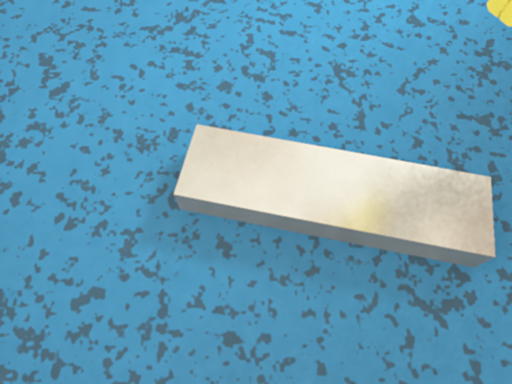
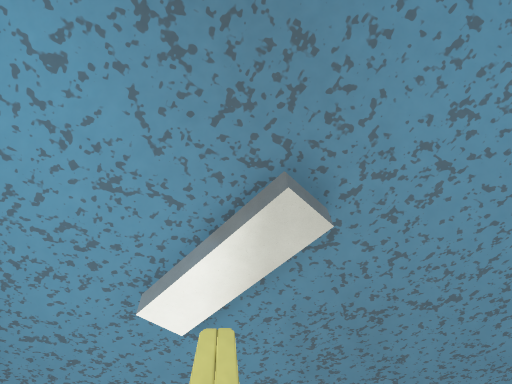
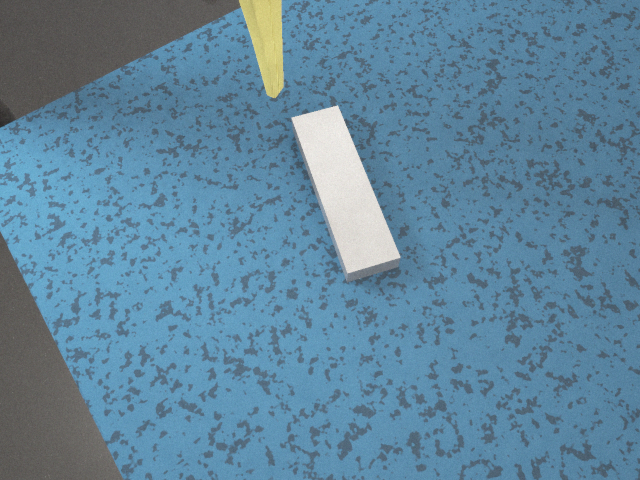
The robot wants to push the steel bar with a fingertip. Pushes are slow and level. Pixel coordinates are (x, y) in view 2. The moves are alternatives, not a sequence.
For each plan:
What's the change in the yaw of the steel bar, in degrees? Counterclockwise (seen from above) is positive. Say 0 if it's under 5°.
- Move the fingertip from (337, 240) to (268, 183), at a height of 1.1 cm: 29
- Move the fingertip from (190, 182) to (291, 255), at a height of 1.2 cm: -33
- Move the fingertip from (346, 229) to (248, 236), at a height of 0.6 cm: 22
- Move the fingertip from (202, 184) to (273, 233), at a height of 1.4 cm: -17
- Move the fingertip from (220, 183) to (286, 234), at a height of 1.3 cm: -21
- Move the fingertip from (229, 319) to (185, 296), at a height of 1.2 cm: -18
